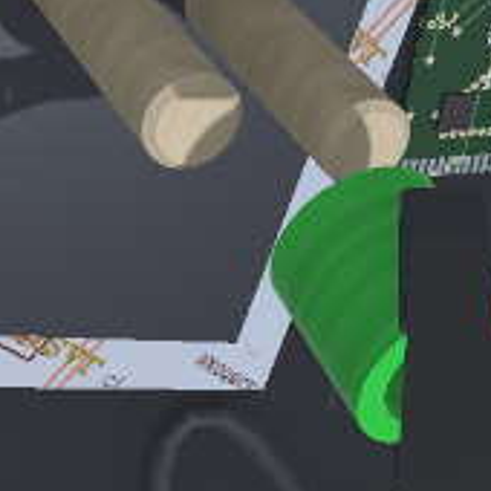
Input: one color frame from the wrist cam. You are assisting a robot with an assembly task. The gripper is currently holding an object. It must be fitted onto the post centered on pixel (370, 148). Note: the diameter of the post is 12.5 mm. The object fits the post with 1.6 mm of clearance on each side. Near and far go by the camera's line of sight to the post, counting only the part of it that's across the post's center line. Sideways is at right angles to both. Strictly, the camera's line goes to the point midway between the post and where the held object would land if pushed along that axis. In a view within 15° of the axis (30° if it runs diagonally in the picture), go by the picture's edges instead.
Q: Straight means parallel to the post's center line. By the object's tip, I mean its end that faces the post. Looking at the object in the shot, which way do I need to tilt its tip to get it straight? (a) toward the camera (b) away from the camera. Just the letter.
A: b
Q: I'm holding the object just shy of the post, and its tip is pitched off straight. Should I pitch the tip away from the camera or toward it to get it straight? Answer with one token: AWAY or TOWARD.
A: AWAY
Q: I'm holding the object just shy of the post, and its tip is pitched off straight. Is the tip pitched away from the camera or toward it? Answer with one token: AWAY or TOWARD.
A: TOWARD
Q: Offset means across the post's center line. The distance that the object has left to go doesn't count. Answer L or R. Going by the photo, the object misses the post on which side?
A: L
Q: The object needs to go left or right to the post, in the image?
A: Right
